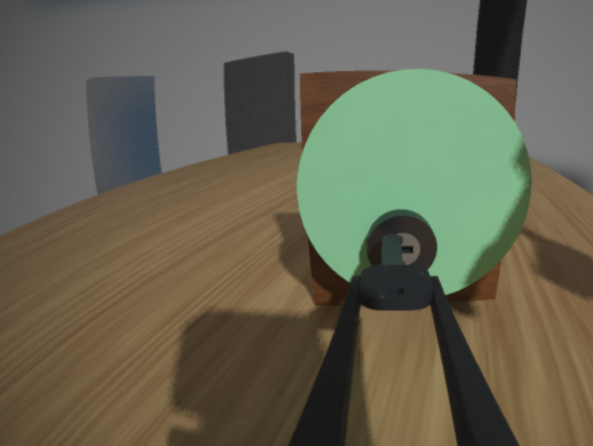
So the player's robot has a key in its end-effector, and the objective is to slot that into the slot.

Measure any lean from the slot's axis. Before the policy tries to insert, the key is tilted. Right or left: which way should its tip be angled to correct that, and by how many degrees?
Left, 3 degrees

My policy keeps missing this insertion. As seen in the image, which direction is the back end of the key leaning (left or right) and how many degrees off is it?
Left, 3 degrees

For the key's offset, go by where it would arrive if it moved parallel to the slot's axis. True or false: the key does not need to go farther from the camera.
False

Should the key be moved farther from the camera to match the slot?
Yes
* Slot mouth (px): [402, 249]
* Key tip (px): [393, 237]
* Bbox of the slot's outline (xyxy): [391, 245, 413, 253]
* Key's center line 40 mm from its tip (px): [396, 294]
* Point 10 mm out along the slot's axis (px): [405, 260]
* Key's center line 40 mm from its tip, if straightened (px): [404, 293]
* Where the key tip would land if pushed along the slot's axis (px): [392, 232]
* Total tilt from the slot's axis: 3°
